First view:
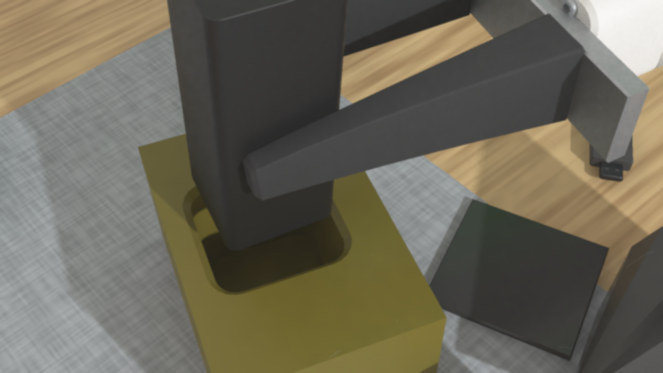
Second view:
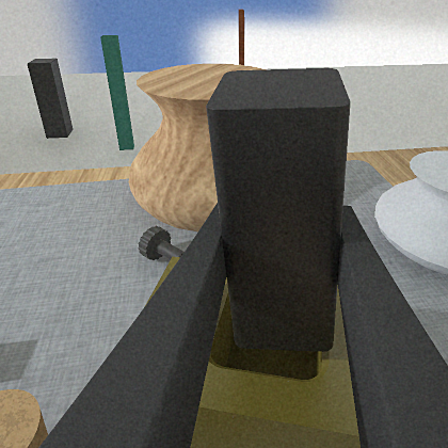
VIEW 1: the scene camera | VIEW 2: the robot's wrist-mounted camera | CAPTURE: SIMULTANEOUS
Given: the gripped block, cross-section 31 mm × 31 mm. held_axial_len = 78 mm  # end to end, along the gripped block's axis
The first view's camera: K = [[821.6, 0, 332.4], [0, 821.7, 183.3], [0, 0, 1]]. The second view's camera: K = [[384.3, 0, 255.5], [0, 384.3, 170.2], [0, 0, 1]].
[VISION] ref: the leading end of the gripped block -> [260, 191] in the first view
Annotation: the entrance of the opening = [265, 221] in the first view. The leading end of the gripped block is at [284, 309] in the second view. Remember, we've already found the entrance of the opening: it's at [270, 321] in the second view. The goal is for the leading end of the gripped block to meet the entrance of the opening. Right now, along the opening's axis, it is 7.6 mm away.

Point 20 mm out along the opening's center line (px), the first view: [260, 174]
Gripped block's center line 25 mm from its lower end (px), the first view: [258, 131]
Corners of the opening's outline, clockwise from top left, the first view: [184, 193], [304, 158], [351, 251], [220, 294]
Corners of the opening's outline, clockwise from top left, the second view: [231, 278], [324, 290], [322, 378], [205, 359]
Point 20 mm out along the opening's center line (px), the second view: [272, 278]
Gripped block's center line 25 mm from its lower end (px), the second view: [282, 253]
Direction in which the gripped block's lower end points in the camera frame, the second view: [0.05, 0.87, 0.49]
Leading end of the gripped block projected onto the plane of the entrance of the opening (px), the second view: [283, 325]
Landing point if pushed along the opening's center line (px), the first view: [262, 209]
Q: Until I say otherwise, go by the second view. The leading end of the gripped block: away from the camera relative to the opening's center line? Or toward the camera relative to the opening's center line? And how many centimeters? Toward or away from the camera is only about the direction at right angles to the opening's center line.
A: Toward, 0.11 cm
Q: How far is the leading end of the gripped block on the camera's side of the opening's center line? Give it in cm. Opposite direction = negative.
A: 0.11
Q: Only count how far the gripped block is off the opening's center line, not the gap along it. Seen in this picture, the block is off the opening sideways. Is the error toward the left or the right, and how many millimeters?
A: Toward the right, 4.5 mm
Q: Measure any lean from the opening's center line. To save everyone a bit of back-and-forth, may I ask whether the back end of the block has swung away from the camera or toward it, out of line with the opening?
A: Toward
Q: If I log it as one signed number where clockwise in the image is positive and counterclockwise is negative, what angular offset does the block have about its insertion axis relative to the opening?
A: -4.9°
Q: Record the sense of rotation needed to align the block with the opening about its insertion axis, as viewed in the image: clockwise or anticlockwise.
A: clockwise
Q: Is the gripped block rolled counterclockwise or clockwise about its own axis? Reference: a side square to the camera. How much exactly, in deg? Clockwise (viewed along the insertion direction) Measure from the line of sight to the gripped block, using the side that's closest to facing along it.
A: Clockwise, 2.3°
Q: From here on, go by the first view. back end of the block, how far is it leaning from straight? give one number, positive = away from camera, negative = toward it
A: -2.6°
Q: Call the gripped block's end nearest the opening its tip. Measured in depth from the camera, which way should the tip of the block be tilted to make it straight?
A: Toward the camera
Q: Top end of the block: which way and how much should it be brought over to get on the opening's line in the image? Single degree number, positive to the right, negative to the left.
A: -2.9°
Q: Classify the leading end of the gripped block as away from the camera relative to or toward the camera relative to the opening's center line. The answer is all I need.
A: Away
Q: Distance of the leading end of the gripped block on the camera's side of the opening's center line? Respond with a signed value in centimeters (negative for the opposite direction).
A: -0.46
